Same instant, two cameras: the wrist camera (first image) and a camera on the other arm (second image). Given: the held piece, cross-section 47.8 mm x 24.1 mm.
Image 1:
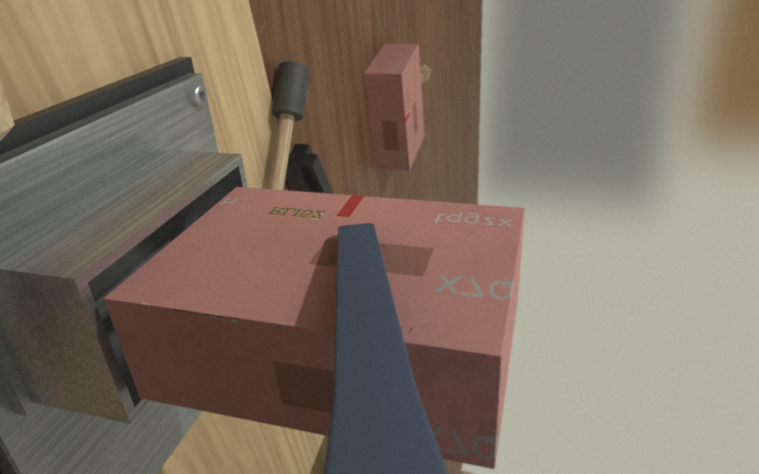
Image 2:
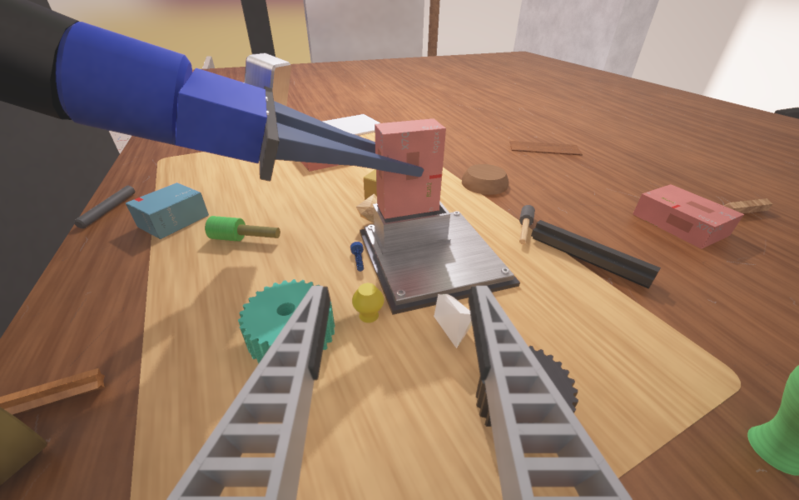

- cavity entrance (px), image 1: [192, 272]
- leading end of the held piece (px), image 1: [193, 280]
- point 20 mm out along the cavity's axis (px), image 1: [272, 282]
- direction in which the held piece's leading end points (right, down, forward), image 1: [-0.96, -0.09, 0.27]
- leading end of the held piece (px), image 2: [407, 207]
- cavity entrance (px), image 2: [411, 209]
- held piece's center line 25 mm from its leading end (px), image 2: [408, 180]
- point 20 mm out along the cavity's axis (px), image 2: [411, 188]
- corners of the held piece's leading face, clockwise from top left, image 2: [377, 204], [428, 197], [439, 210], [384, 219]
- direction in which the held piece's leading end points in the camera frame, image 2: [-0.01, 0.80, 0.60]
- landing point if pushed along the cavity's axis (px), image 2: [407, 209]
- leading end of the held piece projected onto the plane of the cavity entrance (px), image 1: [185, 279]
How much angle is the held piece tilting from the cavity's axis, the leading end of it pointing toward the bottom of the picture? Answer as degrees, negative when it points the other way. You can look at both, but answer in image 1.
0
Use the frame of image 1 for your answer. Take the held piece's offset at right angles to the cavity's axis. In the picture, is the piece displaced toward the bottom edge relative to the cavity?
Yes
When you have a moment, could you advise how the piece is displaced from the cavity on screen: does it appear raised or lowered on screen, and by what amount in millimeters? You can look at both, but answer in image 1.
Lowered, 1.8 mm
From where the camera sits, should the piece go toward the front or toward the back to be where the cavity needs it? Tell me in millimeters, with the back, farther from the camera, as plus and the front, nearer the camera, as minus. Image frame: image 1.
+2.4 mm
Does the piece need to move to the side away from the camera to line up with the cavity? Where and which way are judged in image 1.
Yes
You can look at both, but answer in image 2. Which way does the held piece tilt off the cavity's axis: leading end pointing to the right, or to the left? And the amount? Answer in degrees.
0 deg
